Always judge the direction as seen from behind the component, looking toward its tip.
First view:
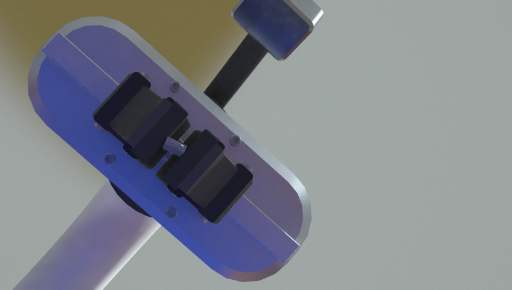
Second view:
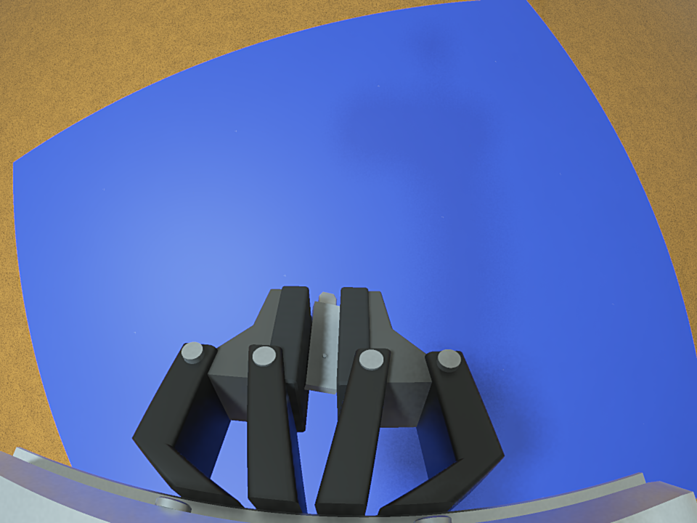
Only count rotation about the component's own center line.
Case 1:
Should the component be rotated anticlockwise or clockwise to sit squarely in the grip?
anticlockwise
